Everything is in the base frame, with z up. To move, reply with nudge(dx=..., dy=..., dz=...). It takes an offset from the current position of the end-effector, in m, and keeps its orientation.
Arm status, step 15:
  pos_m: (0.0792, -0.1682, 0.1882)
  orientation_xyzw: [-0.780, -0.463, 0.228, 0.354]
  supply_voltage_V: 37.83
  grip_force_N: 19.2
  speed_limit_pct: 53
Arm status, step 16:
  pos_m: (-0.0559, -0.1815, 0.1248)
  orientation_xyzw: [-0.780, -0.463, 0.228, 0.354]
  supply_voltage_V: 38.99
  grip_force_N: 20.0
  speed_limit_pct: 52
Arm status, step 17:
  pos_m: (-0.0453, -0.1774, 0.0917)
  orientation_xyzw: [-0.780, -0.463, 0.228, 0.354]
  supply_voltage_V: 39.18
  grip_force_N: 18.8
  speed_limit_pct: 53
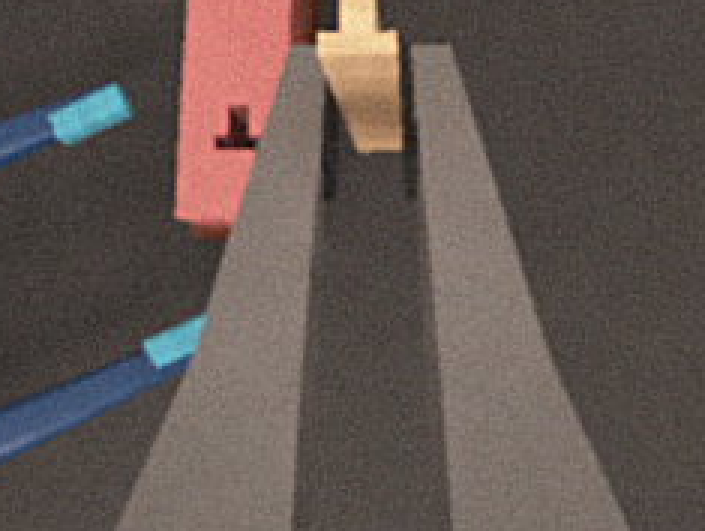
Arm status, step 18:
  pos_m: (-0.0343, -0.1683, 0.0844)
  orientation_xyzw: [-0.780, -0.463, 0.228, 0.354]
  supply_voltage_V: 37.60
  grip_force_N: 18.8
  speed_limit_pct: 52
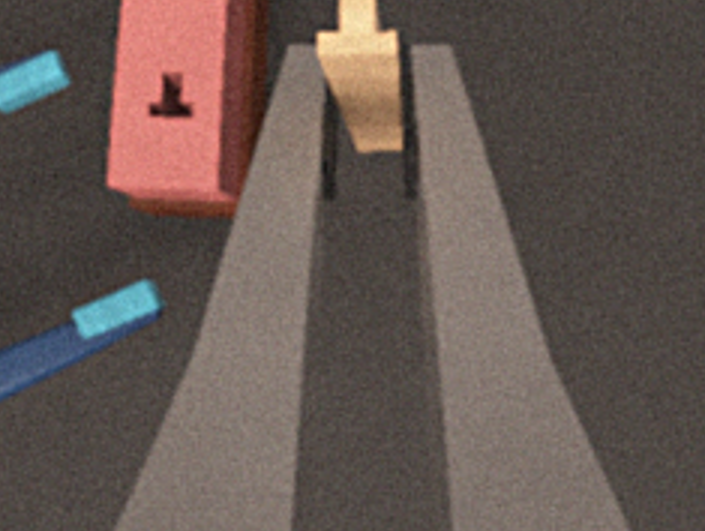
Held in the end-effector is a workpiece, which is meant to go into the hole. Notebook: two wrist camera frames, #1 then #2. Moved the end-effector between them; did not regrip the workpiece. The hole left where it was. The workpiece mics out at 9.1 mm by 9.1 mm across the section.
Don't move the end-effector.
nudge(dx=0.0000, dy=0.0000, dz=0.0000)
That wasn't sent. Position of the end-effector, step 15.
(0.0792, -0.1682, 0.1882)
